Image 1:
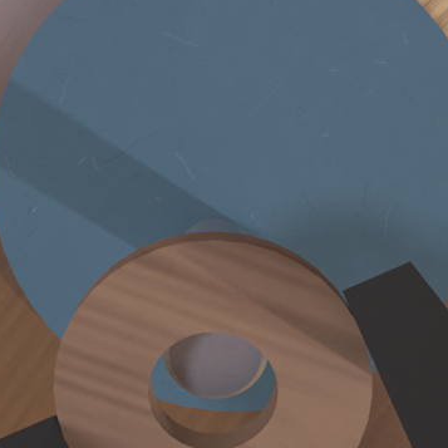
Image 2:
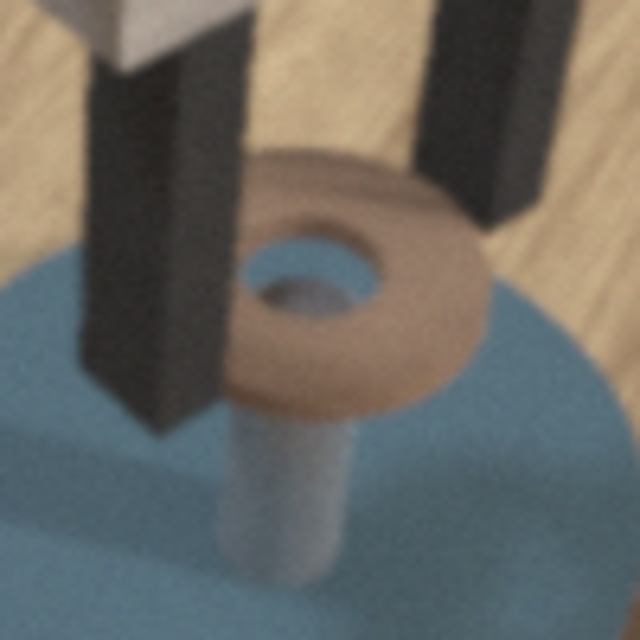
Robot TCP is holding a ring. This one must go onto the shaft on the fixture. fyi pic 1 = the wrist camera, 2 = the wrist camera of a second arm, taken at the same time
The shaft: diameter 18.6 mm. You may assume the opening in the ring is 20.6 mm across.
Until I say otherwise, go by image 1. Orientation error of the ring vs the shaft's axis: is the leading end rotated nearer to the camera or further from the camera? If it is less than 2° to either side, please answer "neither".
neither
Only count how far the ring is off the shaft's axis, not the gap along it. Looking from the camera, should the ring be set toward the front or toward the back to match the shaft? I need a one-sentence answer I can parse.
It should be set toward the front.
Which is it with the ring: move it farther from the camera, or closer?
Move it closer to the camera, 1 mm.
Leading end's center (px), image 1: (213, 377)
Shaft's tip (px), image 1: (215, 353)
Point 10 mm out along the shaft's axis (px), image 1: (215, 384)
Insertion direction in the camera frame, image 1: [0.00, -0.19, 0.98]
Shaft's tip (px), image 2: (305, 317)
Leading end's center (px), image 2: (308, 289)
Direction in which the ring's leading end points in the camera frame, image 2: [-0.05, 0.73, 0.68]
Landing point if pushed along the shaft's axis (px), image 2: (304, 321)
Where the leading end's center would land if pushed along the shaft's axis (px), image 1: (213, 357)
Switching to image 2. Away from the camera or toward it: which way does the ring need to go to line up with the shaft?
away
